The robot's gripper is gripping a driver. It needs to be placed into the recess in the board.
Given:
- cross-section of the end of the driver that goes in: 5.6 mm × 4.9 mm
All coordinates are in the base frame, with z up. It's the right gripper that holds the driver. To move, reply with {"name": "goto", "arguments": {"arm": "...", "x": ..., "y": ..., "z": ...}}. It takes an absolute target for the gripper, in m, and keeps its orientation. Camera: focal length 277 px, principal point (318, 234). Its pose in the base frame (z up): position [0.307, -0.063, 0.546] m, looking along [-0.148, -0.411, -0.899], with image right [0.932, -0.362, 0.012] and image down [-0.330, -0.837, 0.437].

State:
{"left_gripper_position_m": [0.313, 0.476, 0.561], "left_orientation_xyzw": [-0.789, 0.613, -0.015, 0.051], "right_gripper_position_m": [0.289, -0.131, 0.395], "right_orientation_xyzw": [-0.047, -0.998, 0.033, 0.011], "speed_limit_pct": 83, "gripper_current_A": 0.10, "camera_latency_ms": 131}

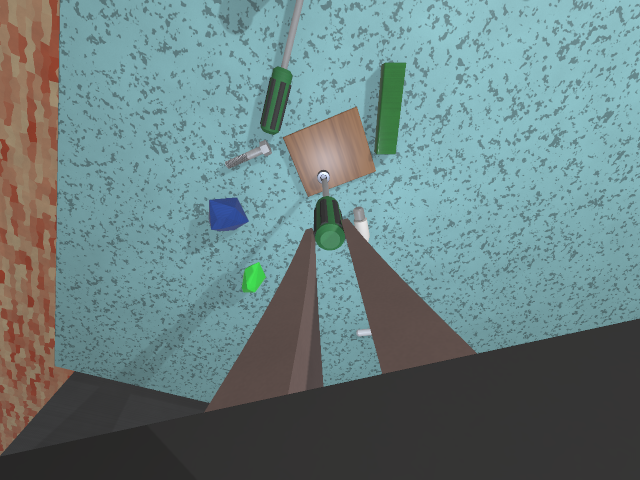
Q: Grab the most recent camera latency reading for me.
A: 131 ms

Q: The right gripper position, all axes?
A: [0.289, -0.131, 0.395]

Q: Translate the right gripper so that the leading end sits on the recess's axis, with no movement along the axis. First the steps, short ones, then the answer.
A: Now at [0.289, -0.131, 0.395]
Move by [-0.001, 0.001, 0.000]
x: 0.289 - 0.001 = 0.288
y: -0.131 + 0.001 = -0.130
z: 0.395 + 0.000 = 0.395
Answer: {"name": "goto", "arguments": {"arm": "right", "x": 0.288, "y": -0.130, "z": 0.395}}
